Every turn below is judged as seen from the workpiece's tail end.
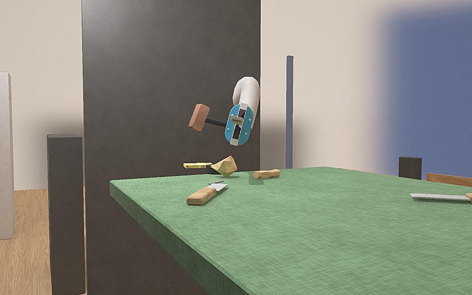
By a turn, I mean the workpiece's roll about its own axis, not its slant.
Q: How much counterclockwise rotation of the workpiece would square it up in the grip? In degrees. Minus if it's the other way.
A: 3
